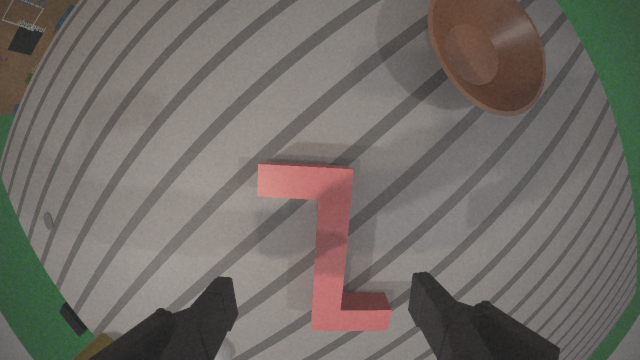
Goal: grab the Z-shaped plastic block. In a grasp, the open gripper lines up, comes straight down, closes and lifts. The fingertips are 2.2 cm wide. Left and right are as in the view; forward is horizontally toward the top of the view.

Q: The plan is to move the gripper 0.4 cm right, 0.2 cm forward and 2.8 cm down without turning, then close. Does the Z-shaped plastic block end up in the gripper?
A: No.
